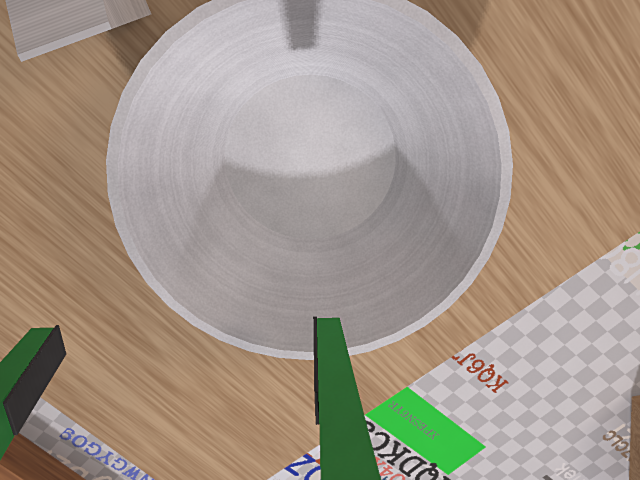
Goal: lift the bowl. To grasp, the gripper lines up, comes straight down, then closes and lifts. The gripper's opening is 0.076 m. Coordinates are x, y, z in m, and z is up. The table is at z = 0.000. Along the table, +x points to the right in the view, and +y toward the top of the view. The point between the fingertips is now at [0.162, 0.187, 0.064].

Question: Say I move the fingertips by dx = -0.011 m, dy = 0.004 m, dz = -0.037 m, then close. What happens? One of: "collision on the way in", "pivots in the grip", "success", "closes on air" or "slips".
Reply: pivots in the grip

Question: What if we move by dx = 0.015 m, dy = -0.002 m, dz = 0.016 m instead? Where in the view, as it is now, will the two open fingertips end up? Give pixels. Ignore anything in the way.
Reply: [96, 378] and [367, 369]

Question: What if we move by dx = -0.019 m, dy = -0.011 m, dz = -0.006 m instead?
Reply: [15, 356] and [253, 348]

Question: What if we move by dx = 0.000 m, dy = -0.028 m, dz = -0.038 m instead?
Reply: [114, 342] and [313, 335]

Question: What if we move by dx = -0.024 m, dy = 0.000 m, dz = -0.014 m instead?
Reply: [6, 314] and [240, 306]

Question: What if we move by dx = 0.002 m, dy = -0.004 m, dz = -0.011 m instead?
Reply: [82, 331] and [318, 323]

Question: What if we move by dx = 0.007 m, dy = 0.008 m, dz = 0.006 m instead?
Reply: [72, 328] and [336, 319]

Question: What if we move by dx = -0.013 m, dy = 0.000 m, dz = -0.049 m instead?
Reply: [77, 263] and [279, 256]

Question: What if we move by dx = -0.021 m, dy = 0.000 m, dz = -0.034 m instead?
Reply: [40, 284] and [254, 277]
